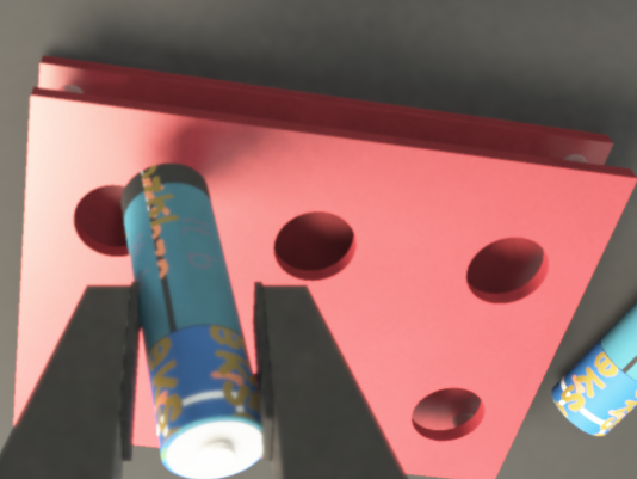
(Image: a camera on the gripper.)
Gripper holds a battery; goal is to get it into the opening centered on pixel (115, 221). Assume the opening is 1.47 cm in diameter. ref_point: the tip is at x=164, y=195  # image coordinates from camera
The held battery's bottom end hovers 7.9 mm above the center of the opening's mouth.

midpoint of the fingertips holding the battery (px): x=196, y=301
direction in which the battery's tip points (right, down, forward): [-0.15, -0.76, 0.64]
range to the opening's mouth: 17.8 cm
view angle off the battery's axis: 42°
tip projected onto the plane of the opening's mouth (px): x=165, y=172
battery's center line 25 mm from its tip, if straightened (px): x=160, y=285
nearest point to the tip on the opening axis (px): x=112, y=246
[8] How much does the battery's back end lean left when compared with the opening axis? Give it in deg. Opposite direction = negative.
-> -10
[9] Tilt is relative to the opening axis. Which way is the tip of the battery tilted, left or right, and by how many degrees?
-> Left, 10 degrees
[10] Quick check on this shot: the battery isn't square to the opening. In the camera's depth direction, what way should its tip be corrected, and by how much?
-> Away from the camera, 11°
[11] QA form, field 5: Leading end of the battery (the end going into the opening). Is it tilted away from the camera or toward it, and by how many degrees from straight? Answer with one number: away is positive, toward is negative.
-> -11°
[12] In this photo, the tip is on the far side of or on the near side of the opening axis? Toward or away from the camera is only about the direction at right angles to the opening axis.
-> near side
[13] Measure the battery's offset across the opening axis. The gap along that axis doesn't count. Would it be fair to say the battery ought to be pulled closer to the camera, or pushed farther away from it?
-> pushed
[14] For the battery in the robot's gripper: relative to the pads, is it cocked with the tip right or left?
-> left
